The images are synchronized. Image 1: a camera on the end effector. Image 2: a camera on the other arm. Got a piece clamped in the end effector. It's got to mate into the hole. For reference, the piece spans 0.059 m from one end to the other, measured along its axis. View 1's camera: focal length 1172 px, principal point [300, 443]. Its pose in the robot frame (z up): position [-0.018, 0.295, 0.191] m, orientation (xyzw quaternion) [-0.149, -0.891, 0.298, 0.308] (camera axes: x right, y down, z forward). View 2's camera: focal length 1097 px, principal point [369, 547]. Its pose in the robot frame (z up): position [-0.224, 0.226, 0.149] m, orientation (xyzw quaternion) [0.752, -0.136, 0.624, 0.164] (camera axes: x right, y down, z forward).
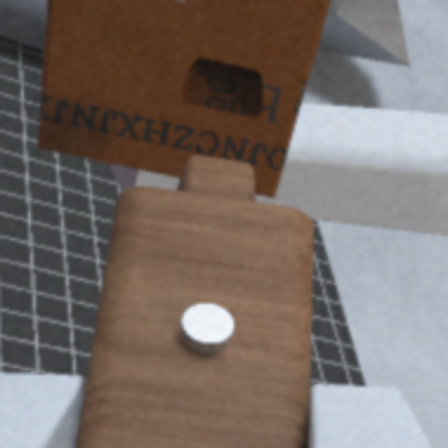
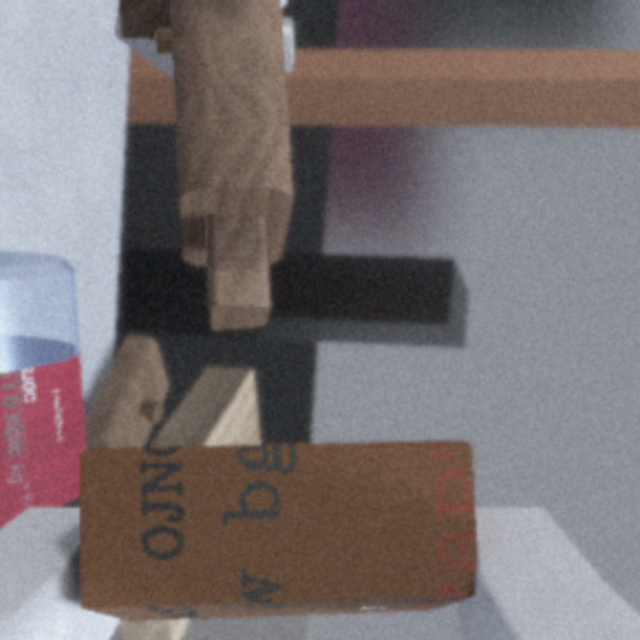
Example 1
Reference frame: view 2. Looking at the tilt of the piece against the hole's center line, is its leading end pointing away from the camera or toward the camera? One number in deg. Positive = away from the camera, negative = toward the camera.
+2

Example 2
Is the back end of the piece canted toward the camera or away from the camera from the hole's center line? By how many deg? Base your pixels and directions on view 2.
2° toward

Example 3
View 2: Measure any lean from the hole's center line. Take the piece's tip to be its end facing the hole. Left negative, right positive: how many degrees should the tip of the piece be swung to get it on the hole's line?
-2°

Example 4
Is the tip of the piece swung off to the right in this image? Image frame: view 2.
Yes.

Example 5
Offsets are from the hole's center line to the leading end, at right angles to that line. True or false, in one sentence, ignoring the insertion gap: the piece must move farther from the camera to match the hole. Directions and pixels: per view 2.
True, it must move farther from the camera.
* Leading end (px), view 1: [218, 177]
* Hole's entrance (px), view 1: [224, 87]
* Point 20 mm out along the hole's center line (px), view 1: [210, 185]
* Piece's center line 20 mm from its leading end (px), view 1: [207, 292]
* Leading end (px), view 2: [239, 317]
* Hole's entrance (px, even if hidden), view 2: [260, 462]
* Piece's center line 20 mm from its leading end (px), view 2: [229, 141]
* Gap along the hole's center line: 16.0 mm
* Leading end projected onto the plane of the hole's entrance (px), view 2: [243, 460]
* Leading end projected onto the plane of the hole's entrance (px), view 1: [228, 100]

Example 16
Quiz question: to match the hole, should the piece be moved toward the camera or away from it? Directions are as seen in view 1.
Toward it

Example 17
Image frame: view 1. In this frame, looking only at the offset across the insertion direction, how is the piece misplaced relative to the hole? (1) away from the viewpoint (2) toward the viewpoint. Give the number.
1
